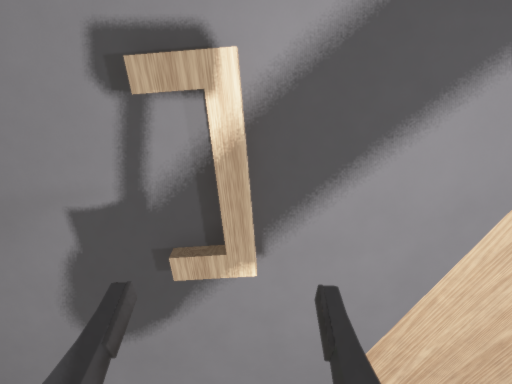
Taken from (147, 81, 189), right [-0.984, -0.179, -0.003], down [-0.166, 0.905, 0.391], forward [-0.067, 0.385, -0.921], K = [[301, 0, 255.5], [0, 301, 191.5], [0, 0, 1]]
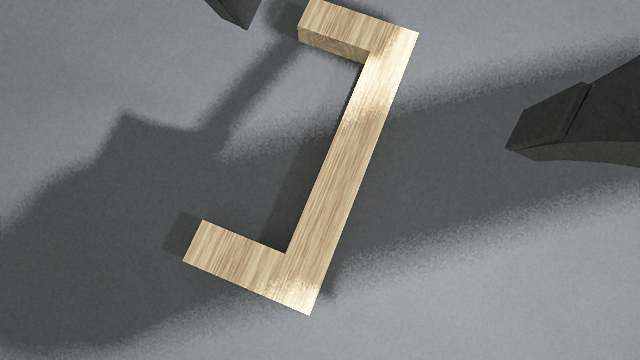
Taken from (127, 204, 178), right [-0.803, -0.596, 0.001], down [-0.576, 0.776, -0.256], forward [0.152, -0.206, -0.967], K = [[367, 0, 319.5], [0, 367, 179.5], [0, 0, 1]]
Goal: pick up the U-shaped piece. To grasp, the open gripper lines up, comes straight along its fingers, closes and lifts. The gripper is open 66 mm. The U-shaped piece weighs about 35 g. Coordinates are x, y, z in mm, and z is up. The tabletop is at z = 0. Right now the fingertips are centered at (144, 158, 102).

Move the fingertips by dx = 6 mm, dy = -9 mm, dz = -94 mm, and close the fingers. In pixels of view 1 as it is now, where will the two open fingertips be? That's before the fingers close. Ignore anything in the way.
(180, 175) and (284, 176)

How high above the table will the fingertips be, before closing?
8 mm

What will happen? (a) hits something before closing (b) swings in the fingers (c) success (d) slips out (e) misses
c

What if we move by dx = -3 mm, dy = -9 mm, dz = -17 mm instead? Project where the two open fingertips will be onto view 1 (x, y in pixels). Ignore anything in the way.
(159, 243) and (322, 246)

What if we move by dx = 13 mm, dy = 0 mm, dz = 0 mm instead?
(100, 283) and (282, 285)

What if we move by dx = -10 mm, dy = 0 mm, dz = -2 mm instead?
(165, 289) and (342, 292)

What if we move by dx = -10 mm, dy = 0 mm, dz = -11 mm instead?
(169, 273) and (334, 276)

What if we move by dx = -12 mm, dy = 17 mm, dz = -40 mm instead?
(186, 264) and (315, 266)

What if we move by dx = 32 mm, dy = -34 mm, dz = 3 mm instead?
(28, 193) and (245, 197)

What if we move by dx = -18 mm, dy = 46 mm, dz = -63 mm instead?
(200, 281) and (307, 283)

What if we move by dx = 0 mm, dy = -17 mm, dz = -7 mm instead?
(143, 239) and (324, 242)
